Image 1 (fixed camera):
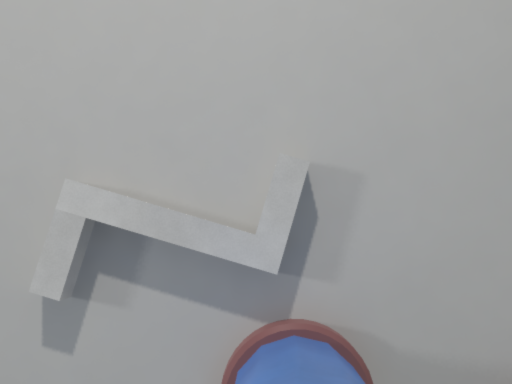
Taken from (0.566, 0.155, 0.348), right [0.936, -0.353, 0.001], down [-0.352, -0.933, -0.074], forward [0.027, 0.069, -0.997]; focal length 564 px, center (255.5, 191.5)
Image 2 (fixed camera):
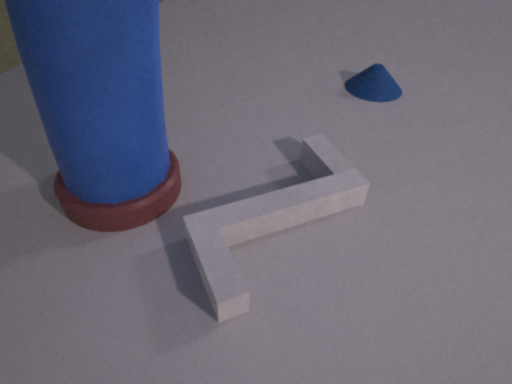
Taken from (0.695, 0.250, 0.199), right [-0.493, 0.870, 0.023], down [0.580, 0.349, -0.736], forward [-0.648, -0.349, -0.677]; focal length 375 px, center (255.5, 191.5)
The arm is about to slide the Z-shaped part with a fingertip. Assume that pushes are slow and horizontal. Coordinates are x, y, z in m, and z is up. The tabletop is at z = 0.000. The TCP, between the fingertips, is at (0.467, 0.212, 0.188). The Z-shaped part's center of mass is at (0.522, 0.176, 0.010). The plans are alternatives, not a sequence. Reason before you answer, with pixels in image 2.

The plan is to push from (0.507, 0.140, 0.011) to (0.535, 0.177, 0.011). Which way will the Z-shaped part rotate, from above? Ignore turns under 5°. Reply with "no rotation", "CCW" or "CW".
Center of mass: (280, 209)
Path: (247, 180) to (272, 220)
Looking along the push, its line passes 0.010 m right of the center of mass.
Pushing on the right turns it counterclockwise.
Answer: CCW

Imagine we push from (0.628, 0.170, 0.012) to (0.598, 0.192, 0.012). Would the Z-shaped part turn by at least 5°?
Center of mass: (280, 209)
Path: (179, 325) to (244, 300)
Looking along the push, its line passes 0.057 m right of the center of mass.
Pushing on the right turns it counterclockwise.
Answer: Yes.

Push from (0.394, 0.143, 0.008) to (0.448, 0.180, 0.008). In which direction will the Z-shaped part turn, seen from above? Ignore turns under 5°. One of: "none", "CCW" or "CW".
Center of mass: (280, 209)
Path: (308, 117) to (324, 159)
Looking along the push, its line passes 0.045 m left of the center of mass.
Pushing on the left turns it clockwise.
Answer: CW
